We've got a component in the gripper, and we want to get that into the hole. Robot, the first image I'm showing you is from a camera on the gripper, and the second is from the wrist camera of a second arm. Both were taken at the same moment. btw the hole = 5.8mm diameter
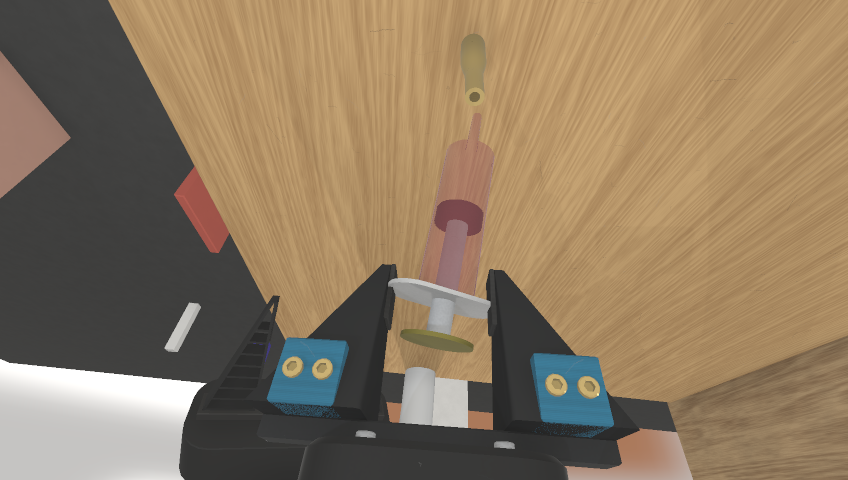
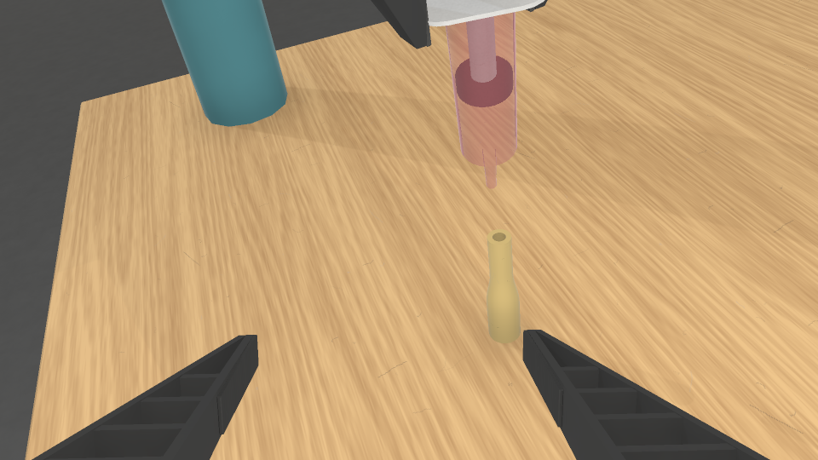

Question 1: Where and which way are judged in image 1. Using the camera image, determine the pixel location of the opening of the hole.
(474, 97)
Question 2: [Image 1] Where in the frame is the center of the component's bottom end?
(477, 116)
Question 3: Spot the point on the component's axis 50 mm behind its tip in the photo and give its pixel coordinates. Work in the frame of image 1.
(461, 205)
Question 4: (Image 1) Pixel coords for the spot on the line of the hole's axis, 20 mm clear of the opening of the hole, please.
(475, 118)
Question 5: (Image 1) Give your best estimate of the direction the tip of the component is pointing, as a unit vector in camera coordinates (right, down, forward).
[0.20, -0.89, 0.42]
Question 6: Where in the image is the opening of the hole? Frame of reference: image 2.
(499, 236)
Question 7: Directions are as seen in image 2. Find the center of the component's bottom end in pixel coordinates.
(491, 184)
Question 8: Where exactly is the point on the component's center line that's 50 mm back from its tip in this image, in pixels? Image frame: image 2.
(485, 94)
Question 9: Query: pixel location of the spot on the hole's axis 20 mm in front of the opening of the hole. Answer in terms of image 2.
(497, 200)
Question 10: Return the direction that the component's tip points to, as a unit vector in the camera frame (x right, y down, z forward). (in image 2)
[0.15, 0.57, 0.81]
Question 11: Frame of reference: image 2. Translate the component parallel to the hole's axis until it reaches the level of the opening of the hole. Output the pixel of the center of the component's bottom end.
(494, 231)
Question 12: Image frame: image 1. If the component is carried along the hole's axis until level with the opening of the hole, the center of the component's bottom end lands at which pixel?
(476, 89)
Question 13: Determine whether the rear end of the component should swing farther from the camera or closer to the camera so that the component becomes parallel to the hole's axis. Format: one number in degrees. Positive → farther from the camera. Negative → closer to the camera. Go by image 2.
15
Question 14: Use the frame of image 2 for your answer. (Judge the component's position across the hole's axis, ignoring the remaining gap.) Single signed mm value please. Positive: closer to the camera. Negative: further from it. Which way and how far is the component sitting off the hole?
-4
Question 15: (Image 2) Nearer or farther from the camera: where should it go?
nearer
